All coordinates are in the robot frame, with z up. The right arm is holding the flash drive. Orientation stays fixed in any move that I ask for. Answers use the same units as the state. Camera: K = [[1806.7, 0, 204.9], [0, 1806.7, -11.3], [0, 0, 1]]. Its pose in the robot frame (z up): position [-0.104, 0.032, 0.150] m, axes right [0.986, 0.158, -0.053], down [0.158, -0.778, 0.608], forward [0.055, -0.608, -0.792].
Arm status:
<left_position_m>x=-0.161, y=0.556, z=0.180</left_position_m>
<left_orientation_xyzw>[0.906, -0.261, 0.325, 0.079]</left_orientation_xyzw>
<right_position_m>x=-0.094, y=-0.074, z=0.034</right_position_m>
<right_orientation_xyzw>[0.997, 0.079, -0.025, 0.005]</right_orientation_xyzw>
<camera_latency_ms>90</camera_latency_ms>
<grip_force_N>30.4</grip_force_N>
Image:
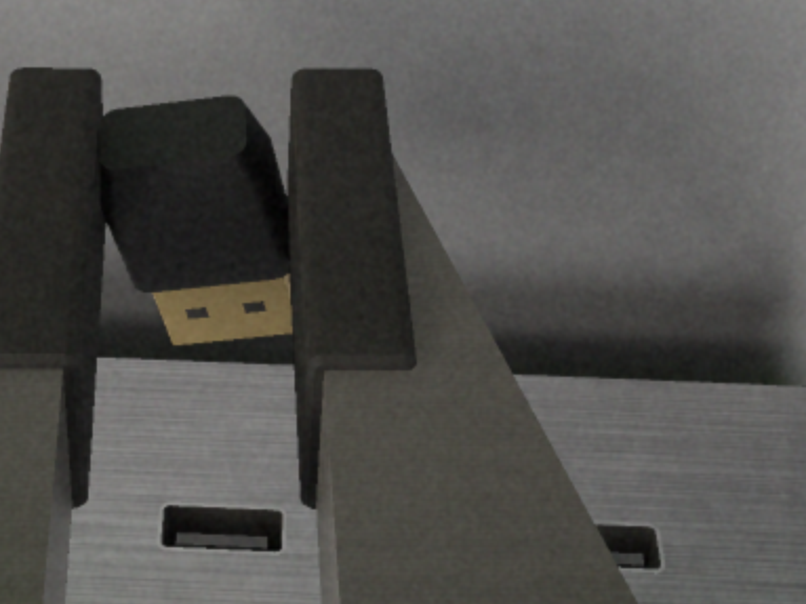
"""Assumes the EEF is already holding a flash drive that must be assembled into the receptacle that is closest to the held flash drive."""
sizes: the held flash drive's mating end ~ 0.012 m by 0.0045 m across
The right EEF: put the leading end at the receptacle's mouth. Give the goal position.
x=-0.090, y=-0.108, z=0.033
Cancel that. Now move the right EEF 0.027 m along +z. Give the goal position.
x=-0.094, y=-0.074, z=0.061
